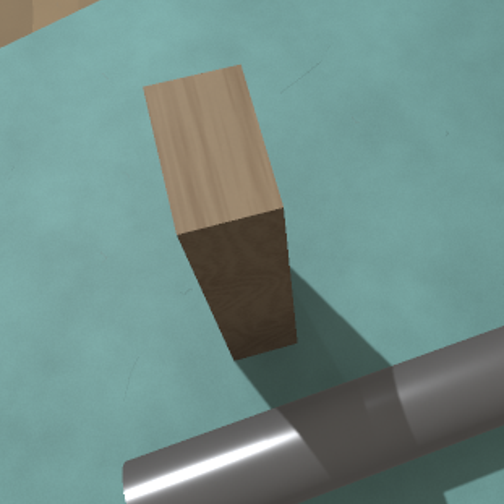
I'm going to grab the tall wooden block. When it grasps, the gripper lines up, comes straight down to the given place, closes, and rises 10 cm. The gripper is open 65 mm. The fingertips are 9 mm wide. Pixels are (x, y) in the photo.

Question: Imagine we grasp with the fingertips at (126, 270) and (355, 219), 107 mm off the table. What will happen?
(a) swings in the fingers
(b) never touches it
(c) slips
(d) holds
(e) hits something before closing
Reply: d
